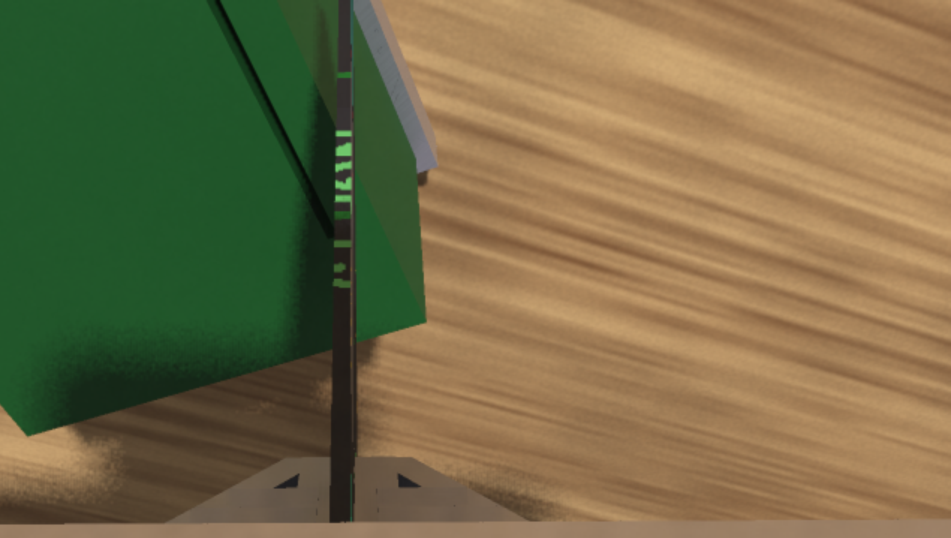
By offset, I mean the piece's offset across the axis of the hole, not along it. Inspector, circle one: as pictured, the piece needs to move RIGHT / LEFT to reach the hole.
Left
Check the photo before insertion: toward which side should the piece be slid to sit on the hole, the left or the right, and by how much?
The left, 13 mm
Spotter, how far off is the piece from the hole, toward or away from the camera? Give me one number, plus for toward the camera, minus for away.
-7 mm
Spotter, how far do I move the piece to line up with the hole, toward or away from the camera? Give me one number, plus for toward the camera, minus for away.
+7 mm
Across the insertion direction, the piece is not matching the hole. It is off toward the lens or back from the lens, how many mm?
Back from the lens, 7 mm.
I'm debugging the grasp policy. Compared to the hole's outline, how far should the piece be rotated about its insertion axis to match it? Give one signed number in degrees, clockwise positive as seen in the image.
-21°
